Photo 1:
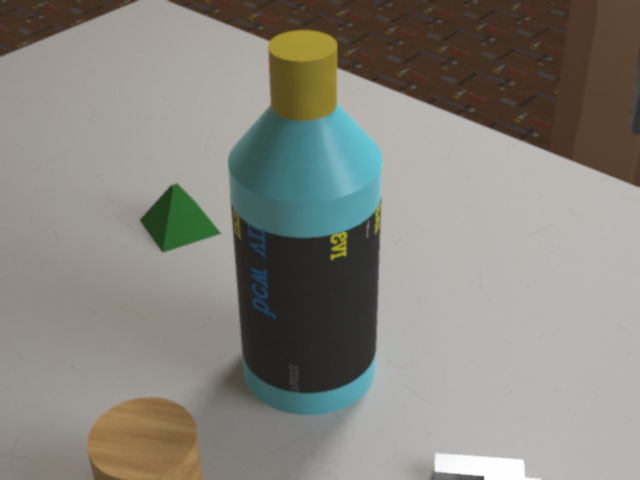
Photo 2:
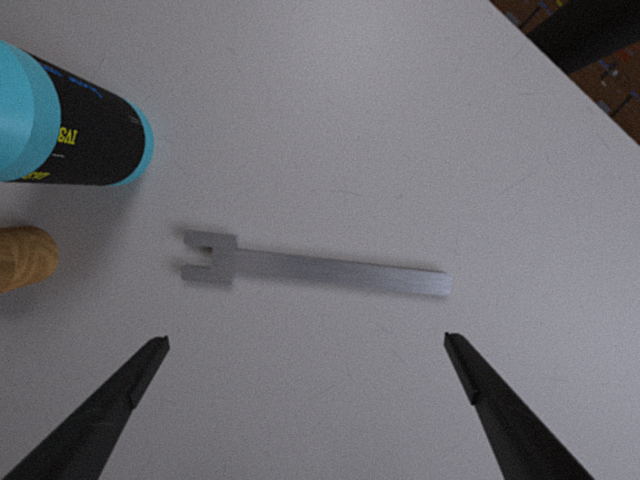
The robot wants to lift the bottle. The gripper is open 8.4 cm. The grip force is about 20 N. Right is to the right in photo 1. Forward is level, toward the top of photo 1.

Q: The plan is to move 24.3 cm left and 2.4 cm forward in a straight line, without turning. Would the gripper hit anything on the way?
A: No
